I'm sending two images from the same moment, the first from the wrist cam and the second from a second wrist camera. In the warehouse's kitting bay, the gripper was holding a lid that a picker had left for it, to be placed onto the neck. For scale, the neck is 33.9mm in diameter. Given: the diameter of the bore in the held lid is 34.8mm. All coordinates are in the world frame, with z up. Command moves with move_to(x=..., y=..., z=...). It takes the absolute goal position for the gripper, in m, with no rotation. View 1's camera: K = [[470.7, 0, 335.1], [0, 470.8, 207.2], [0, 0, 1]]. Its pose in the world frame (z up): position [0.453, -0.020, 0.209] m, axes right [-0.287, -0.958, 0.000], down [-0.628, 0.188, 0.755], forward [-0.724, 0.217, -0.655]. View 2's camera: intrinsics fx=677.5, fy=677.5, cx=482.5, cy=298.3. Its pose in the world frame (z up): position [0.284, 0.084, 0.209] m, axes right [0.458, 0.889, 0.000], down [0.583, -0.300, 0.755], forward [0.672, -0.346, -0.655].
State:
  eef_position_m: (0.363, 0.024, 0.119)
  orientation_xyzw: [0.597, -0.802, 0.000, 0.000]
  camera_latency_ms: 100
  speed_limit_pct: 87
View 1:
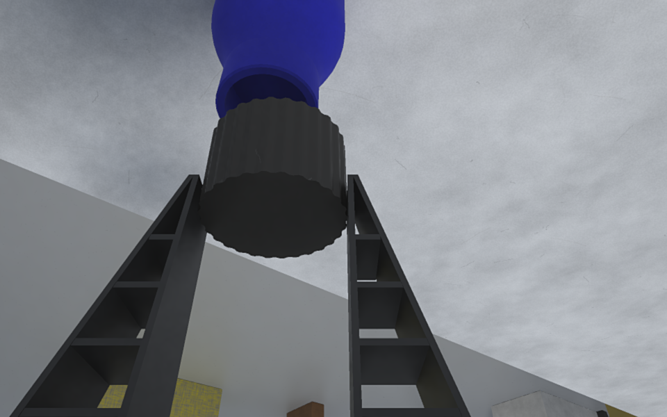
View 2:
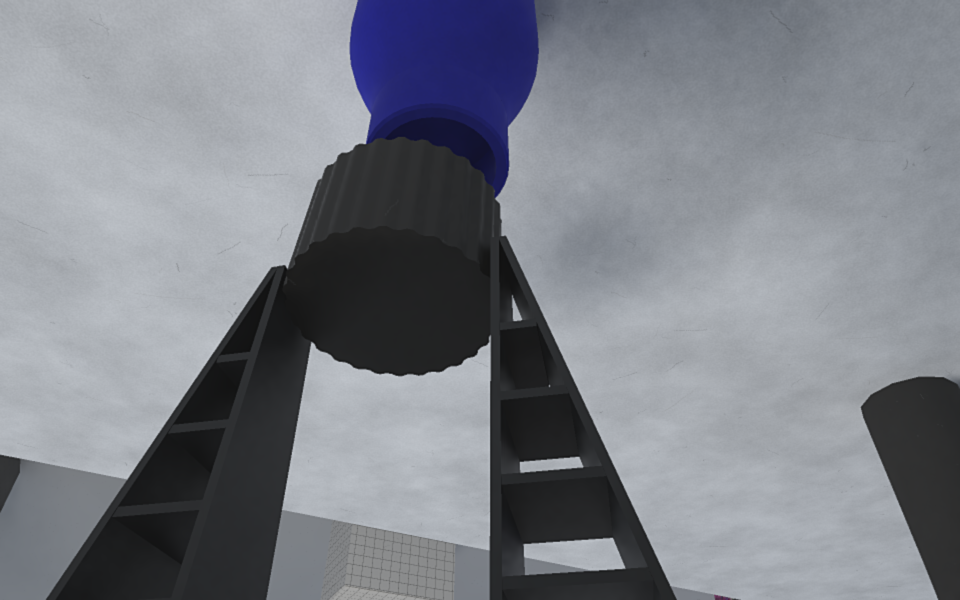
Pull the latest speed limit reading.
87%

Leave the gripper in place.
move_to(x=0.363, y=0.024, z=0.119)
